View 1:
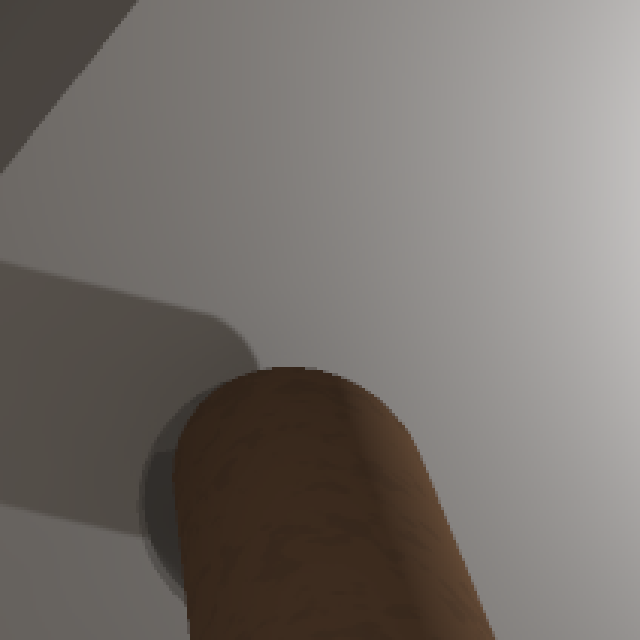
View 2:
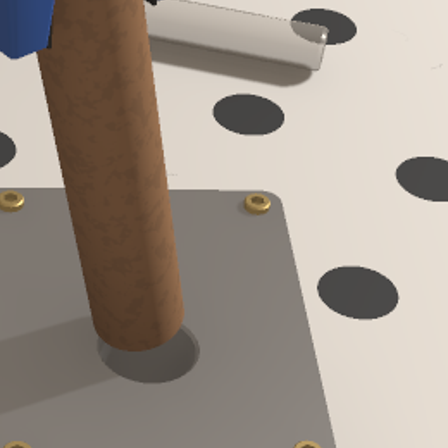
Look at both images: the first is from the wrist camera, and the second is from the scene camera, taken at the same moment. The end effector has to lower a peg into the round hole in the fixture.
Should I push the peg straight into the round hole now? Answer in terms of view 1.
No. Tilt the peg's back end 14.3° right, pivoting on its tip. Shift the peg 4 mm down in the image. Then push it straight in.
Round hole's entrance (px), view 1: [268, 503]
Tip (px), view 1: [298, 486]
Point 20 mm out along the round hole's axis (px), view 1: [378, 634]
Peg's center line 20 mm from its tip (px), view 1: [331, 616]
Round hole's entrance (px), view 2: [148, 347]
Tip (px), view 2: [138, 314]
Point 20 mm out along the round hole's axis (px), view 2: [157, 263]
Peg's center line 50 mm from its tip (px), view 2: [104, 115]
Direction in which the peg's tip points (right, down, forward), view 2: [0.13, 0.55, 0.82]
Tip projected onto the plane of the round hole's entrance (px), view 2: [136, 336]
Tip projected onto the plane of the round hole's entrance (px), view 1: [271, 455]
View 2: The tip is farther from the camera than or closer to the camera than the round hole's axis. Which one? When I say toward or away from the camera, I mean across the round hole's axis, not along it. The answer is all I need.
Farther
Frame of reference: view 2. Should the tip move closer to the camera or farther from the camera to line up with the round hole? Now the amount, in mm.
Closer, 3 mm
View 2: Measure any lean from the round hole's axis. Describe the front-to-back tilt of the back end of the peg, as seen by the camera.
Leaning toward the camera
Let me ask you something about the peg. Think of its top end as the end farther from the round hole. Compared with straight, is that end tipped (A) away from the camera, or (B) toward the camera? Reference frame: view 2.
B
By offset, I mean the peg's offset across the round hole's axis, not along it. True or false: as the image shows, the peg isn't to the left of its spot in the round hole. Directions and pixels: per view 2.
False
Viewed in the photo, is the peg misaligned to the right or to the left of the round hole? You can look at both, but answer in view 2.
Left
